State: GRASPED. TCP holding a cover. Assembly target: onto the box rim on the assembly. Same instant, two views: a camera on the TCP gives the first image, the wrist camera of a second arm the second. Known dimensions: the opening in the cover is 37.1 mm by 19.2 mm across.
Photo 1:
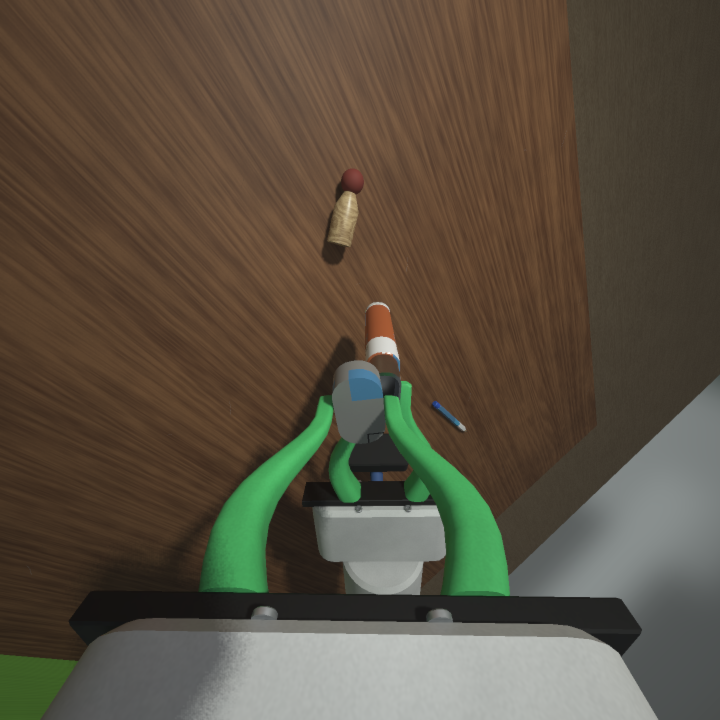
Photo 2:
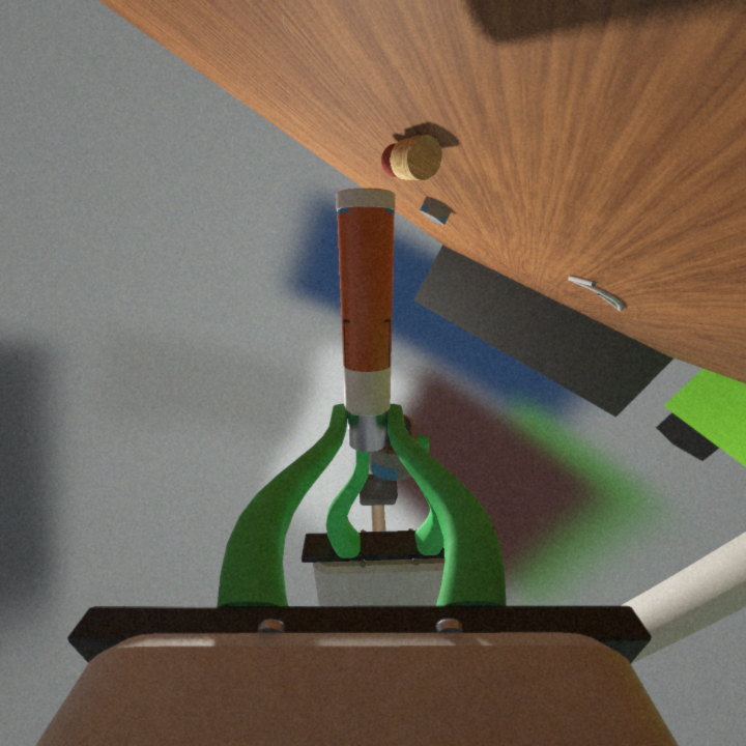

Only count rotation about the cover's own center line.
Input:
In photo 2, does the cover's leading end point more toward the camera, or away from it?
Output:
toward
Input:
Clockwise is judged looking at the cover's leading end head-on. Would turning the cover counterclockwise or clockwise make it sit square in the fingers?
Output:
counterclockwise
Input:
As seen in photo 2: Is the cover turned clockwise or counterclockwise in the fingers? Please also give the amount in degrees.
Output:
6° clockwise
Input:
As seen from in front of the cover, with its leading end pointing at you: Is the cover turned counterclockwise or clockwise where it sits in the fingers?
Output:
clockwise
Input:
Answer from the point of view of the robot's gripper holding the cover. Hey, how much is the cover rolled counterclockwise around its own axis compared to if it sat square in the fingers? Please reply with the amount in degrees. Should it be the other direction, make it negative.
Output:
6
